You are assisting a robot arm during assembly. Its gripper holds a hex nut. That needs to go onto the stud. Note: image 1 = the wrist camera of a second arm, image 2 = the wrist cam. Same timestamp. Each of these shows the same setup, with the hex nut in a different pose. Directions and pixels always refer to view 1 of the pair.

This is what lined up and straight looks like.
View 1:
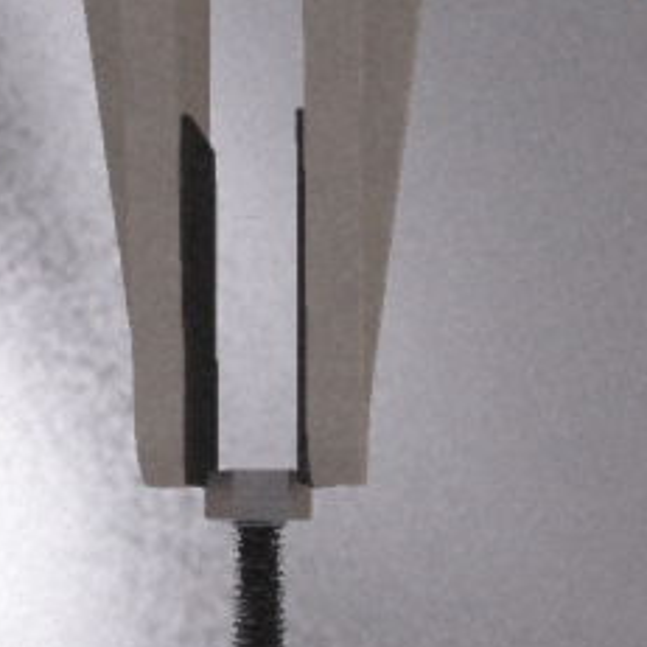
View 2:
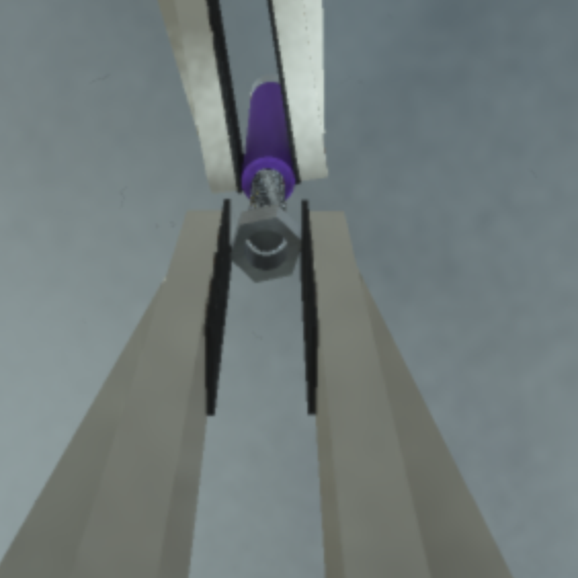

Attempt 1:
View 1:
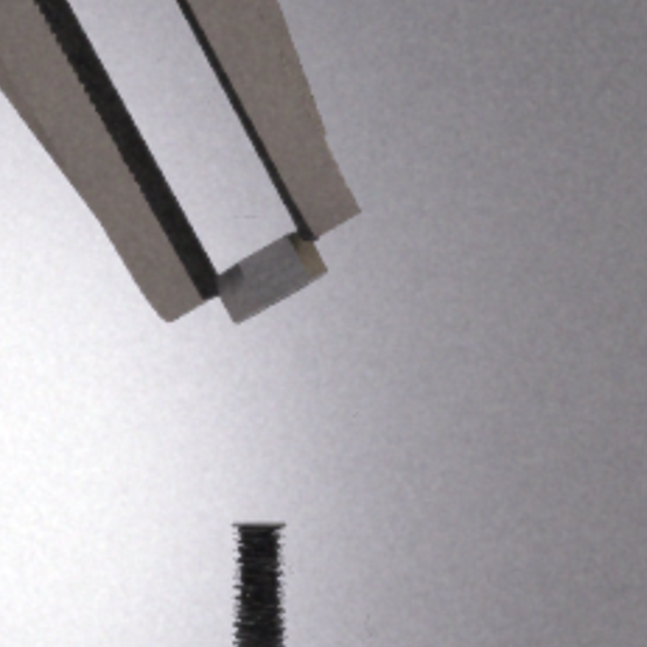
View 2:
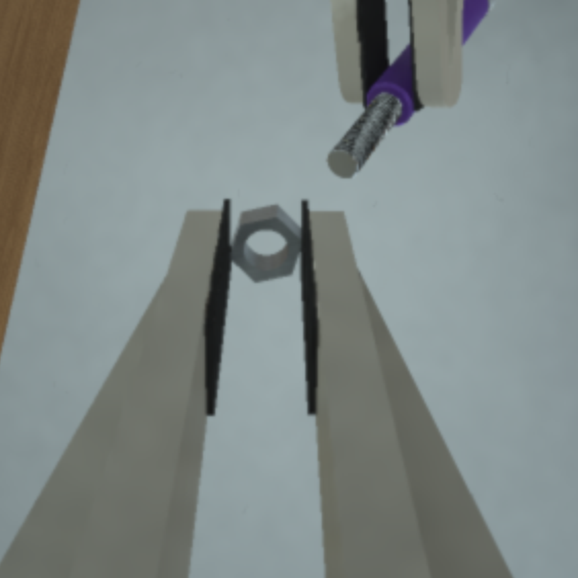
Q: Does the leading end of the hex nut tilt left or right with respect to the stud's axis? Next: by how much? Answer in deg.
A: Right, 29.1°
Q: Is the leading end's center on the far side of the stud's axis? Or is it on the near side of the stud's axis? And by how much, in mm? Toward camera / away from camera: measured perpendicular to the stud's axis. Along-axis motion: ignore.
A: Near side, 0.7 mm

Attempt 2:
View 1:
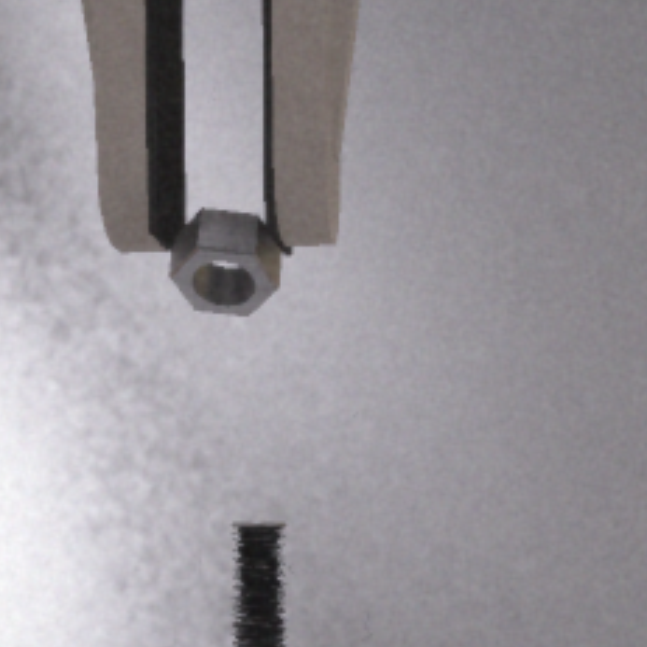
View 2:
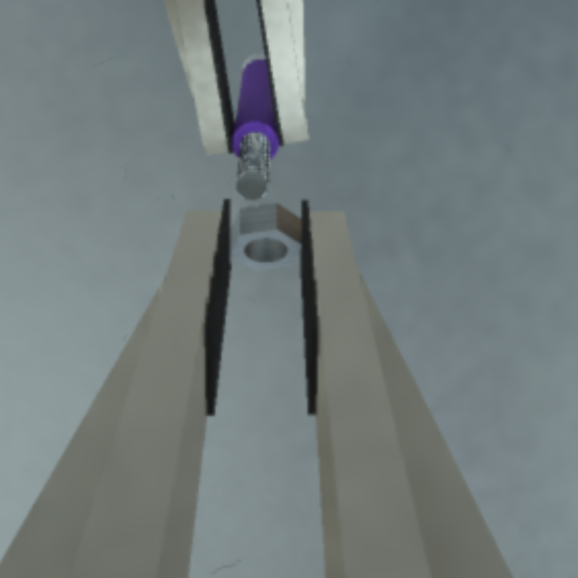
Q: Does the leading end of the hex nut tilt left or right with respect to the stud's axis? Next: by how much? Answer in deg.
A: Left, 4.8°
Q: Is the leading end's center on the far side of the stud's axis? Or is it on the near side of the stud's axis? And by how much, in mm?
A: Near side, 3.0 mm
